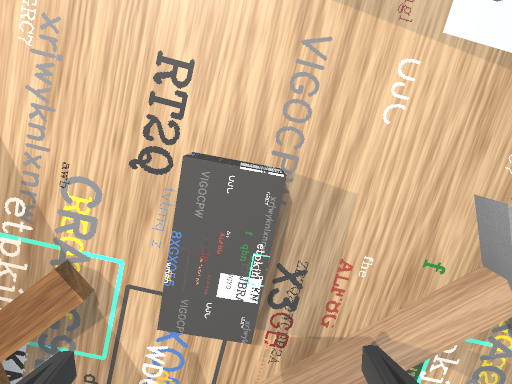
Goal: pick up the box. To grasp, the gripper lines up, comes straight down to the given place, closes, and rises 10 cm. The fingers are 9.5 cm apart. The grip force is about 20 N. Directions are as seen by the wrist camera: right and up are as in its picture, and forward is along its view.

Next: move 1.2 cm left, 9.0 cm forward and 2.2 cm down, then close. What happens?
It's held firmly, and lifts cleanly.
